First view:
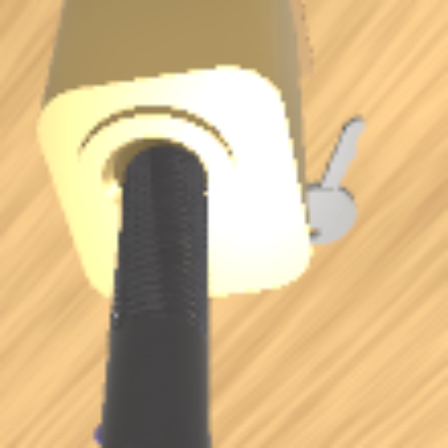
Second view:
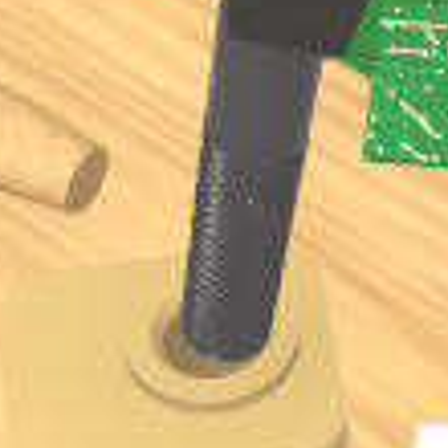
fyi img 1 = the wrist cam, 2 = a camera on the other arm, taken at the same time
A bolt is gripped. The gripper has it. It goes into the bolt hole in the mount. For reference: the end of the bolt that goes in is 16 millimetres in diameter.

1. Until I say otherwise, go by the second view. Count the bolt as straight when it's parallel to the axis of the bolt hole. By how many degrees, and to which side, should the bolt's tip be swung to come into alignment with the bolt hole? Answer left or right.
9 degrees, right
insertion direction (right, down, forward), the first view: [0.07, -0.55, 0.83]
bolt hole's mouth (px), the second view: (210,330)
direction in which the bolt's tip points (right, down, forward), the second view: [-0.13, 0.56, 0.82]
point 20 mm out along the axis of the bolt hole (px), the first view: (149,249)
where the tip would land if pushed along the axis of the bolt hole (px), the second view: (227,340)
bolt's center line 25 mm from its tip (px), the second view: (239,236)
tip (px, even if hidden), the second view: (225,326)
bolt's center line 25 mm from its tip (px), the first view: (162,254)
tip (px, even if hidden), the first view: (165,179)

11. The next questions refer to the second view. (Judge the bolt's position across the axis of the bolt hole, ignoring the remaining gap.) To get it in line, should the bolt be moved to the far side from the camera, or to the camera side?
To the far side from the camera, 2.6 mm.

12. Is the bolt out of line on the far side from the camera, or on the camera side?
On the camera side, 2.6 mm.
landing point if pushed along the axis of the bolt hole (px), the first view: (166,166)
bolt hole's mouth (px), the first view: (155,178)

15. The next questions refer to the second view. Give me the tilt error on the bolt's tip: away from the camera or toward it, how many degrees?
Away from the camera, 3°

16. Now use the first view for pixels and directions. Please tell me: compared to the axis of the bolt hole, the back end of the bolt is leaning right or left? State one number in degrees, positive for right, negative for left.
1

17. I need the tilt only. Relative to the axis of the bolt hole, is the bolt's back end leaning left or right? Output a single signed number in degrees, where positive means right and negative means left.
1
